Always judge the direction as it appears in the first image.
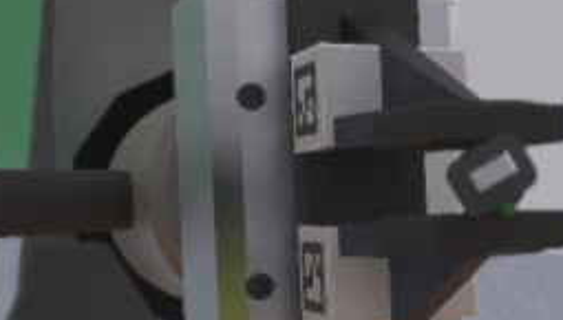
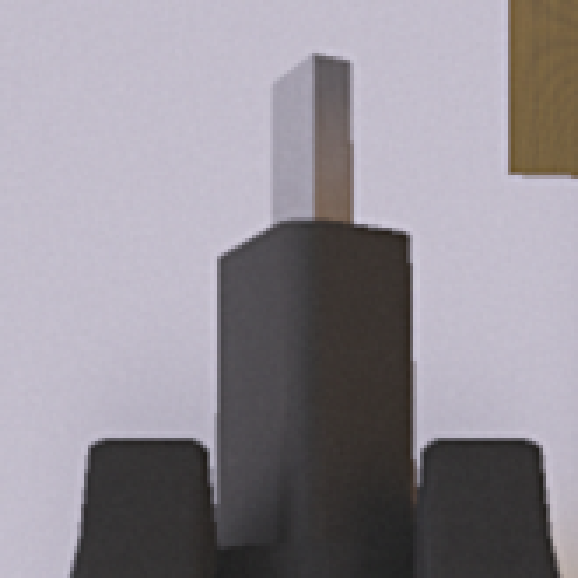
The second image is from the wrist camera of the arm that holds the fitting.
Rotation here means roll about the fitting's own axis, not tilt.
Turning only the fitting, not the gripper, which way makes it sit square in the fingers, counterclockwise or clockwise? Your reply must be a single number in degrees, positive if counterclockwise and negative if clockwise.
-28
